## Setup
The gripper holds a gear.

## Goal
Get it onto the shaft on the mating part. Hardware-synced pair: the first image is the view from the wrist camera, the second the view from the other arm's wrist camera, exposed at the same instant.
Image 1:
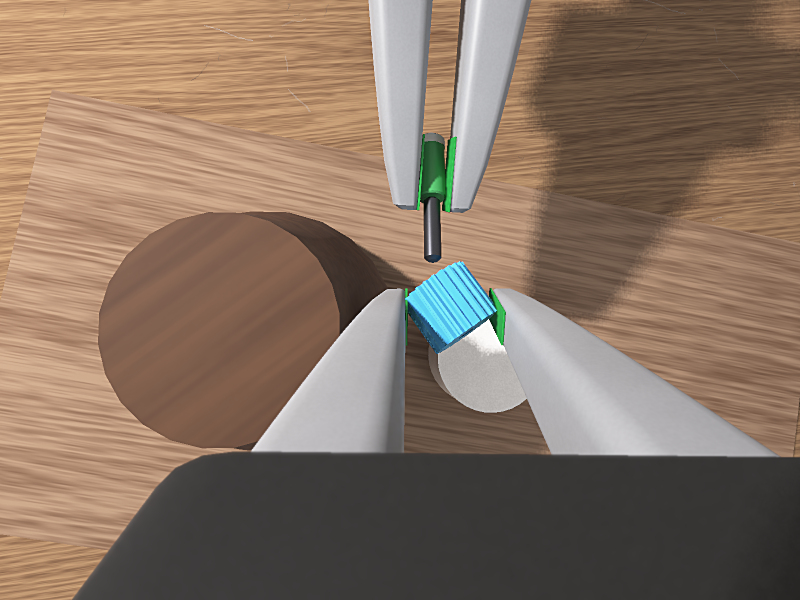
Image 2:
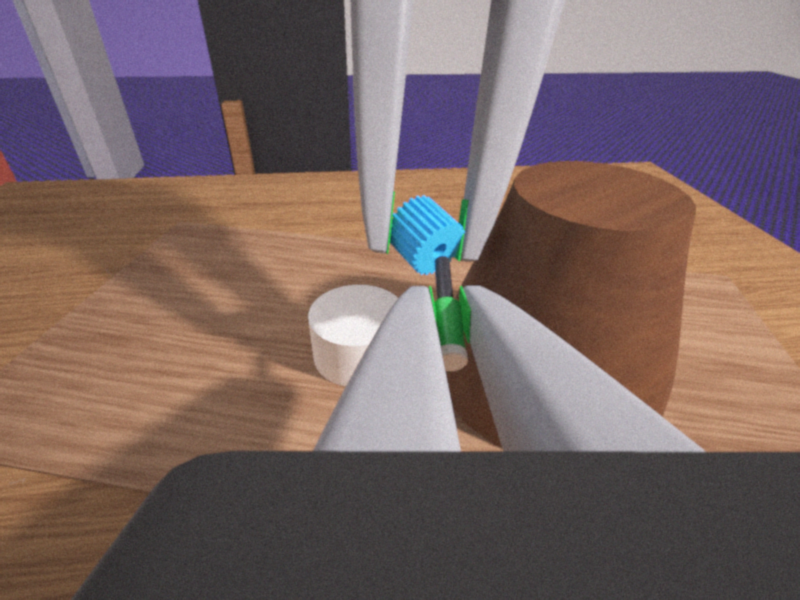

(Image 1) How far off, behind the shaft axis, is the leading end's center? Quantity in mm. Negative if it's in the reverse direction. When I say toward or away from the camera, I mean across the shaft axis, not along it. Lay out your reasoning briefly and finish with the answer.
Image 1: leading end at (432, 284), shaft at (432, 260)
Image 2: leading end at (439, 250), shaft at (441, 259)
Let g be the gap along the axis, d the offset away from image 1's camera, and s the offset to the right in image 1
s ≈ -0.3 mm
In image 1 it looks 8.6 mm out along the axis: 0.94 g + 0.35 d = 8.6
In image 2 it looks 3.9 mm out along the axis: 0.69 g - 0.69 d + 0.23 s = 3.9
Solving: g = 8.2 mm, d = 2.5 mm
Answer: 2.5

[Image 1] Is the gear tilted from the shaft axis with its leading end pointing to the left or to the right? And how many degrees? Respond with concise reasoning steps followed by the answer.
Leading end at (432, 284)
20 mm back along its center line: (465, 328)
If it were straight, that would be at (433, 338)
The difference has a component of 31.6 px to the right
At about 2.83 px/mm, that's 31.6 / 2.83 = 11.2 mm
Its tail end leans asin(11.2 / 20) = 34° that way, so its leading end points to the left
Answer: 34° left

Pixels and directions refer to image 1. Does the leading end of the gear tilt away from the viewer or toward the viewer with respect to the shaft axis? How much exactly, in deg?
4° toward
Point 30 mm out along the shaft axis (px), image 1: (434, 341)
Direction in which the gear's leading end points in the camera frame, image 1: [-0.56, -0.80, 0.21]
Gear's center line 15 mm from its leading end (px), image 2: (419, 230)
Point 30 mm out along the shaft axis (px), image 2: (437, 213)
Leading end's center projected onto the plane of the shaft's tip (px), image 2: (440, 263)
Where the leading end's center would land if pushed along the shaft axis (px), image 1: (432, 263)

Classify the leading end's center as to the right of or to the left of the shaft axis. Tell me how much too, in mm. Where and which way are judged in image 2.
0.5 mm left
